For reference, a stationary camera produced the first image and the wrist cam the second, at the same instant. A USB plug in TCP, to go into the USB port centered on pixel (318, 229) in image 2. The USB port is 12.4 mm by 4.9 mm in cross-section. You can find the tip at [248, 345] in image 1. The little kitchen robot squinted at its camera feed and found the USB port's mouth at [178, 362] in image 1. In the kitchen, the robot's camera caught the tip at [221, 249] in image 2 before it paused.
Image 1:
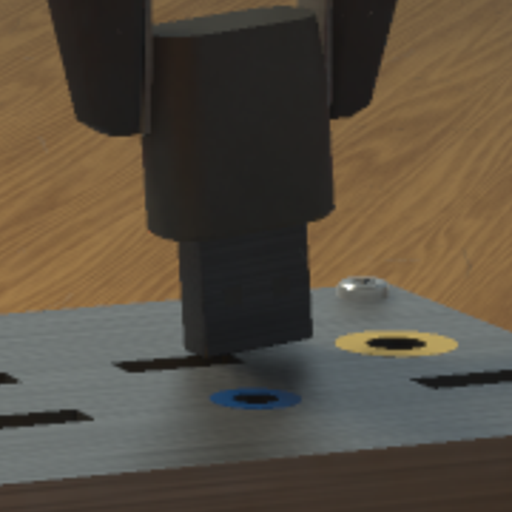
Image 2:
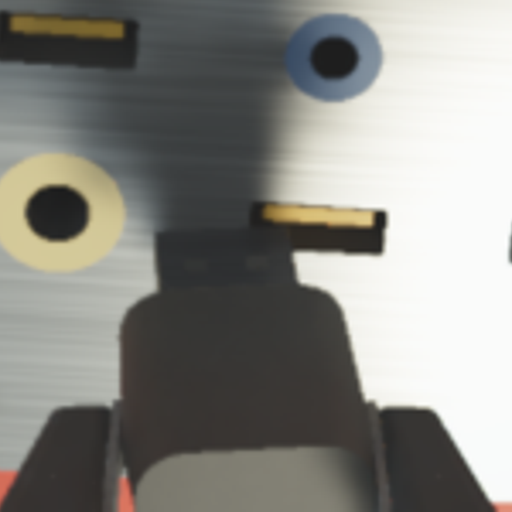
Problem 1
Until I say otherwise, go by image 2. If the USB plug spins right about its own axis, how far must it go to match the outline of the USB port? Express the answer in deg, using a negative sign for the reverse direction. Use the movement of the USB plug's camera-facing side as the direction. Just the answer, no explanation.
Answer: +4

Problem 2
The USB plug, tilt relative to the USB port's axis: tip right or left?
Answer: Left

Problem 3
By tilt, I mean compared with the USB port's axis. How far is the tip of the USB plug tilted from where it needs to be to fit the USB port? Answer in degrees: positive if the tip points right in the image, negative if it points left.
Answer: -5°

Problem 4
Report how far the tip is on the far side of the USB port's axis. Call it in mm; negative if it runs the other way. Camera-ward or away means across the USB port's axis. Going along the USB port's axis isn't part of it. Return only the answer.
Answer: +1

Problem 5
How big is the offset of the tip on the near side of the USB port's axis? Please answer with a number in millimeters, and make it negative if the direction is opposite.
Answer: -1

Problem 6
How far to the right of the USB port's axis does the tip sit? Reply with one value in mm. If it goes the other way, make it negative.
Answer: -9

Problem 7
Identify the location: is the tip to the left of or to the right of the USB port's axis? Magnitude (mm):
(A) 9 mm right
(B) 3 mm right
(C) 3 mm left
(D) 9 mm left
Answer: D

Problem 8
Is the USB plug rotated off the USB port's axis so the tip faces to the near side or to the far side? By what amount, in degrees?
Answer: 0°
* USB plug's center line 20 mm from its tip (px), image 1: [236, 141]
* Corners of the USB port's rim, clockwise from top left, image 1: [108, 362], [226, 352], [248, 362], [129, 373]
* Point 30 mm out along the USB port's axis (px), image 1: [181, 51]
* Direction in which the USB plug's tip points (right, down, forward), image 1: [0.07, 0.98, 0.20]
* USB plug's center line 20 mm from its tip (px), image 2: [241, 395]
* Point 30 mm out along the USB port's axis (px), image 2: [339, 459]
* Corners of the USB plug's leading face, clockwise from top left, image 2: [153, 230], [288, 224], [288, 268], [154, 274]
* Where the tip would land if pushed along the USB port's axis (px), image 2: [221, 245]
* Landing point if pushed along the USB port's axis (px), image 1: [248, 351]

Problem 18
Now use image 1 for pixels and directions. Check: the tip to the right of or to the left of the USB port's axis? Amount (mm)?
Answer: Right, 7 mm

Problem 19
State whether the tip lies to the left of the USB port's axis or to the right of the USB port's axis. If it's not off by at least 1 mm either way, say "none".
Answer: Right

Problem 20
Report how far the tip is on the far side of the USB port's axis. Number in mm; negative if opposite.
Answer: +6

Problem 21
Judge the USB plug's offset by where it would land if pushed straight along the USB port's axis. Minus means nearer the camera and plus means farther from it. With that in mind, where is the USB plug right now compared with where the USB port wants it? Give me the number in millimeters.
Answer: +6 mm
